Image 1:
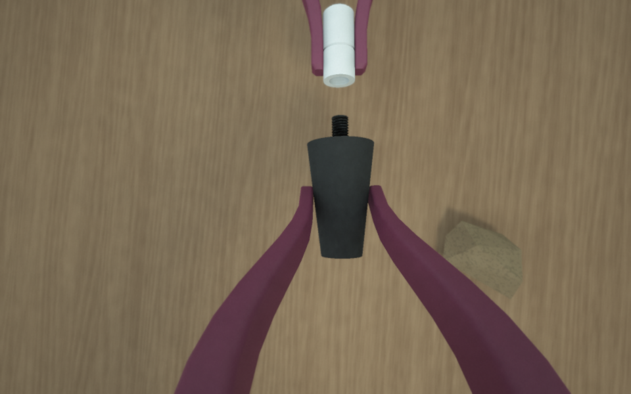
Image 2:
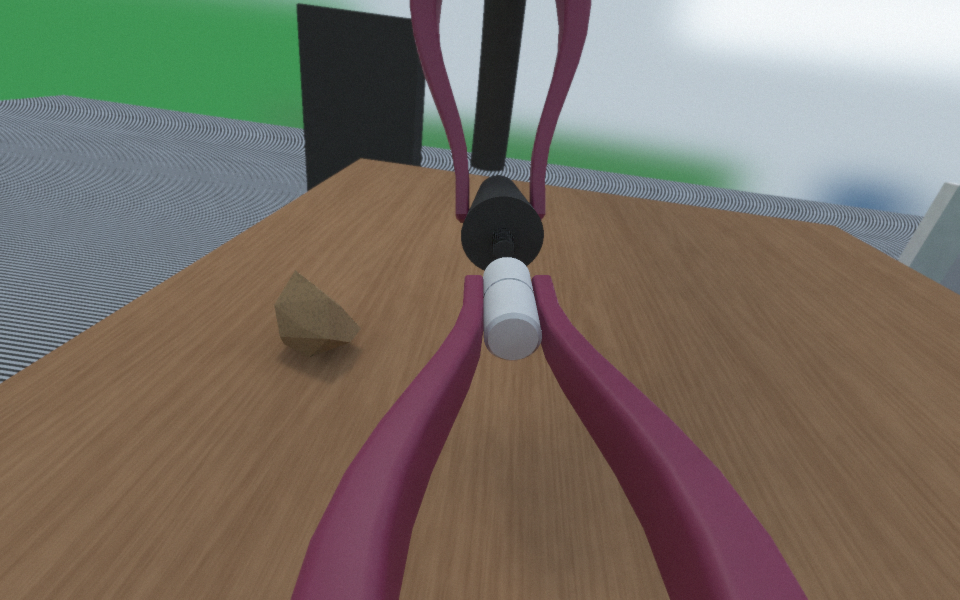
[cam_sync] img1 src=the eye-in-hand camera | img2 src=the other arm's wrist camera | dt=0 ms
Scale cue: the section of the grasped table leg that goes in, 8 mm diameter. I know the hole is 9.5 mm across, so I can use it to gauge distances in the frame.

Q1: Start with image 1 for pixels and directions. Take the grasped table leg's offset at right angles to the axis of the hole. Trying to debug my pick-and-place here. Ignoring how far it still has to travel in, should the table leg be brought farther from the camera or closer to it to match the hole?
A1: Farther
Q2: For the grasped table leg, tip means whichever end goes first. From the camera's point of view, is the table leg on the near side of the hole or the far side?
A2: The near side.
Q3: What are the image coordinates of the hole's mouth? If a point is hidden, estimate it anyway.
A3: (339, 81)
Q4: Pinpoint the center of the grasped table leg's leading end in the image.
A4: (339, 117)
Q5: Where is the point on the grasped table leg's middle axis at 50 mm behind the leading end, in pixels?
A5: (341, 224)
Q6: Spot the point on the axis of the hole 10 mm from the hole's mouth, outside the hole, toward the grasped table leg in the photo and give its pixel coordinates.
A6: (339, 101)
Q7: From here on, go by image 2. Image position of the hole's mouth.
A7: (506, 278)
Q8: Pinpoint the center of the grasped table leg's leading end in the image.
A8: (503, 251)
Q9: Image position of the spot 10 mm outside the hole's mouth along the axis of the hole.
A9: (505, 264)
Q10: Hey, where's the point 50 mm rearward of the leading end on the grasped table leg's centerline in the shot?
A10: (498, 204)
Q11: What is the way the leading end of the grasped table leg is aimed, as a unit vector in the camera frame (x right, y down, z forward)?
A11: [0.00, 0.50, -0.87]
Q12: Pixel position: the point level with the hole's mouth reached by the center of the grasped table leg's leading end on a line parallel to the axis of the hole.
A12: (506, 274)
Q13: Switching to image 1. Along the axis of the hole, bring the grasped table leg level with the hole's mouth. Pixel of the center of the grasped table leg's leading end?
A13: (339, 79)
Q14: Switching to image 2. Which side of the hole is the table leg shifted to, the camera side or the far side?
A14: The camera side, 1.5 mm.
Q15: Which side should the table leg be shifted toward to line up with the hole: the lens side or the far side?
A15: the far side
